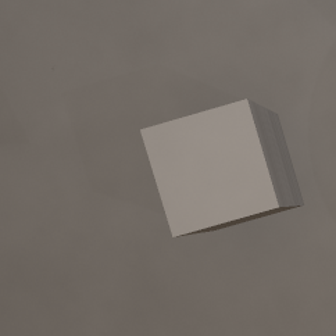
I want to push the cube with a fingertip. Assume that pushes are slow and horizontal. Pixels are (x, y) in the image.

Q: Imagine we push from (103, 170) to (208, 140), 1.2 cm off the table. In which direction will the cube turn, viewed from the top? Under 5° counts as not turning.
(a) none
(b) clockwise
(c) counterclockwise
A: b
